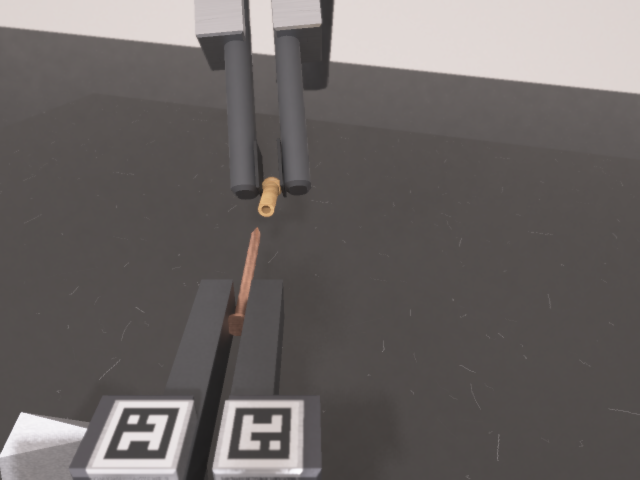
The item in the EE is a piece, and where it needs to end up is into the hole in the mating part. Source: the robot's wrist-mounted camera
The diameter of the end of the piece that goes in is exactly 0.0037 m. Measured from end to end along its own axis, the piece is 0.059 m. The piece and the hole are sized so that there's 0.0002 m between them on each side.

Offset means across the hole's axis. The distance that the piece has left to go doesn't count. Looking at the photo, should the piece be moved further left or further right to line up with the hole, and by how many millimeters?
Further right, 1.5 mm
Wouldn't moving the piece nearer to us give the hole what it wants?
Yes
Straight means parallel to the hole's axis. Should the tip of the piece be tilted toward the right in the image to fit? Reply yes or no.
yes
